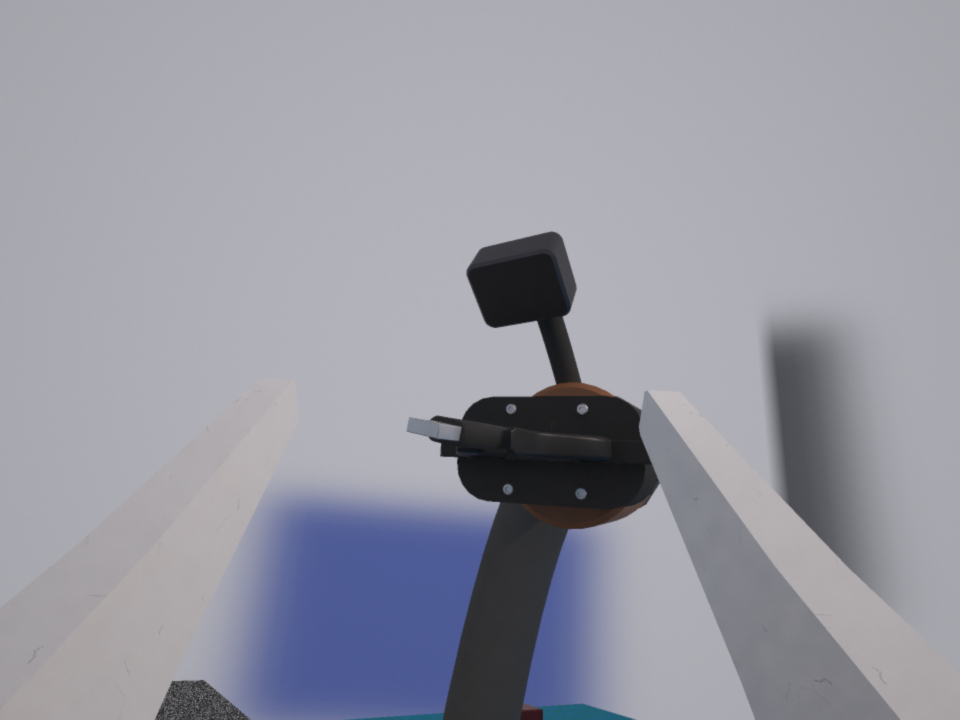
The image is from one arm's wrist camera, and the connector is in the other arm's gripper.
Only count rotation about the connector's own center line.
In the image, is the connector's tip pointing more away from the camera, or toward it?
Toward
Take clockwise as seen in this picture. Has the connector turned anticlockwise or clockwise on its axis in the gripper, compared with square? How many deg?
10 degrees clockwise
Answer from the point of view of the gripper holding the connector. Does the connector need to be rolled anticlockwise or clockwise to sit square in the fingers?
Clockwise
